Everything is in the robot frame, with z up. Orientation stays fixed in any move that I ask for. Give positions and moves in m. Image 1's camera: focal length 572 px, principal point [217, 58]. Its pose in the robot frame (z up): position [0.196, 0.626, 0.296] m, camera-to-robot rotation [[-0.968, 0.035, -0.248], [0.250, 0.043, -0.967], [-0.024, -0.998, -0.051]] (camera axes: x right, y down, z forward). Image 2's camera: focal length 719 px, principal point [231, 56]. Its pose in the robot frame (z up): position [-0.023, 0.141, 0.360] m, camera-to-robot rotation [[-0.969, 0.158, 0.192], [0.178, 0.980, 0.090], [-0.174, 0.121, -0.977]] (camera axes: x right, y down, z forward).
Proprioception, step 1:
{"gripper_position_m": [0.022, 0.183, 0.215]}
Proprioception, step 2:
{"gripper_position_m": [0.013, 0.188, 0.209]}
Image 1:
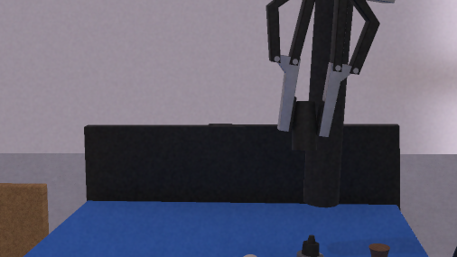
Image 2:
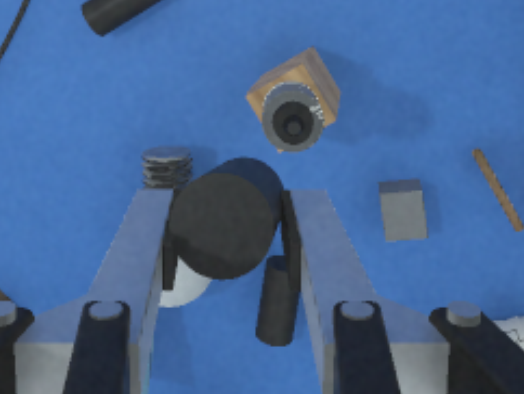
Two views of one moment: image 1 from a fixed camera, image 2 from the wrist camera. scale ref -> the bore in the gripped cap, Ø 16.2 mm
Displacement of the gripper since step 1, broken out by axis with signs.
[-0.009, 0.005, -0.006]
